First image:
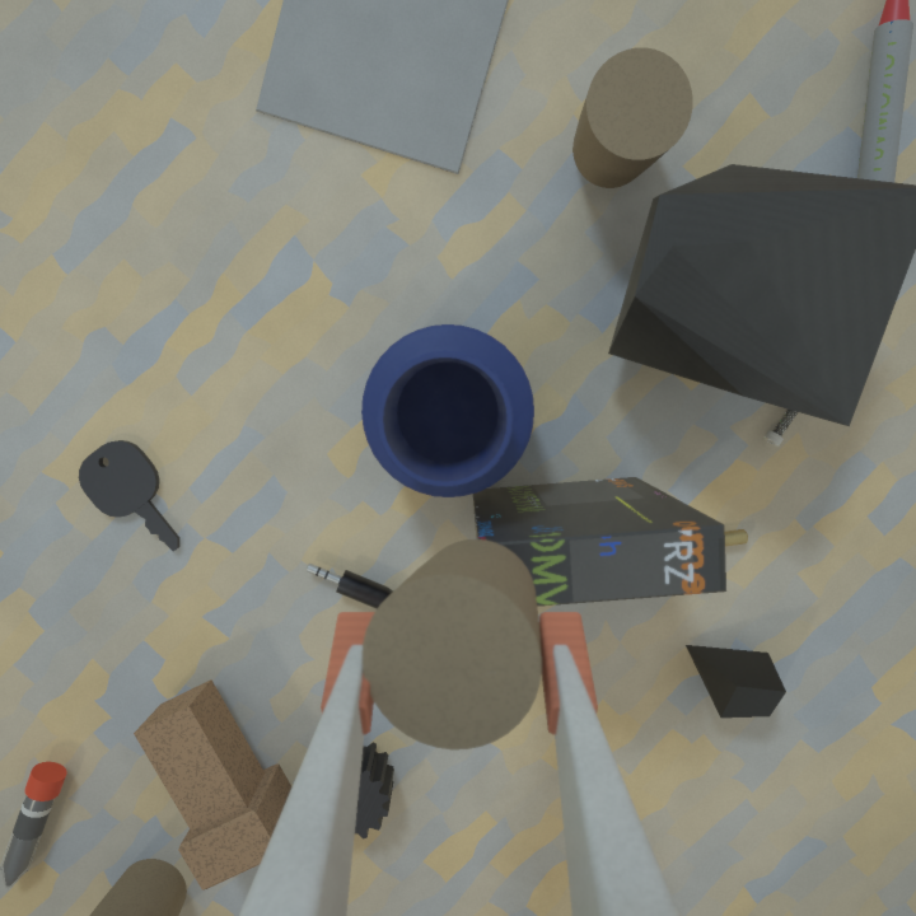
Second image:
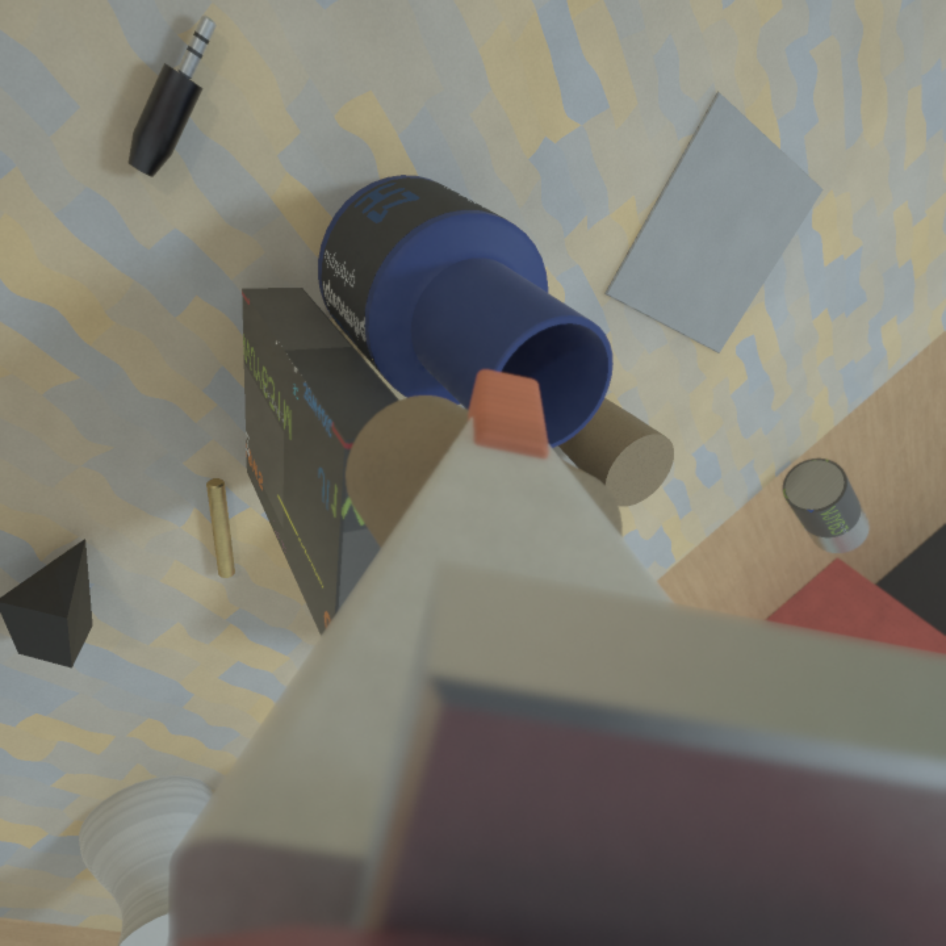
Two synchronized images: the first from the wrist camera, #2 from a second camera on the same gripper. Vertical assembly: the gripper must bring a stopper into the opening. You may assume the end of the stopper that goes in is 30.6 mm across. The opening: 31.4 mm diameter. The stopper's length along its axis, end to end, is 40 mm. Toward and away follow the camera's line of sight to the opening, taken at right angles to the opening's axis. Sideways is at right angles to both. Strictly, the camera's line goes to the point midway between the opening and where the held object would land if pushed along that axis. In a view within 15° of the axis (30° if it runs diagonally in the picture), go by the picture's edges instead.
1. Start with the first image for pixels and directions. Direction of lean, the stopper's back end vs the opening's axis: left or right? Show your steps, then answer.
Leading end at [476, 597]
30 mm back along its center line: [458, 642]
If it were straight, that would be at [480, 645]
The difference has a component of 22.2 px left
At about 5.18 px/mm, that's 22.2 / 5.18 = 4.3 mm
Its back end leans asin(4.3 / 30) = 8° that way, so its leading end points right
So: Left
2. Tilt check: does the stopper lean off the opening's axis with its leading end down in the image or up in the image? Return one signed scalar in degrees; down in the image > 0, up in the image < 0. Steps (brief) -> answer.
Leading end at [476, 597]
30 mm back along its center line: [458, 642]
If it were straight, that would be at [480, 645]
The difference has a component of 1.8 px up in the image
At about 4.98 px/mm, that's 1.8 / 4.98 = 0.4 mm
Its back end leans asin(0.4 / 30) = 1° that way, so its leading end points down in the image
So: 1
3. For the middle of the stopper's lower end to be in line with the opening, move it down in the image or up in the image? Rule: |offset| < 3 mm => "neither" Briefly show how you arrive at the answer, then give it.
Leading end at [476, 597], opening at [445, 420]
Gap along the axis ≈ 16.9 mm
Pushed straight in, it lands at [475, 577]
Its miss has a component of 156.9 px down in the image
Scale that way ≈ 3.85 px/mm
Offset = 156.9 / 3.85 = 40.8 mm
So: Up
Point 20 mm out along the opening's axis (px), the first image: [443, 424]
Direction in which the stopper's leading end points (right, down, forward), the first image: [0.14, -0.11, 0.98]
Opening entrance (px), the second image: [552, 388]
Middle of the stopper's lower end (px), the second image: [415, 465]
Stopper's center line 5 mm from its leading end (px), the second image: [427, 476]
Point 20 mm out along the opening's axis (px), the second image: [603, 430]
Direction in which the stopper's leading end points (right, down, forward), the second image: [-0.50, -0.40, 0.77]
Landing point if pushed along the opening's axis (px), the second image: [382, 423]
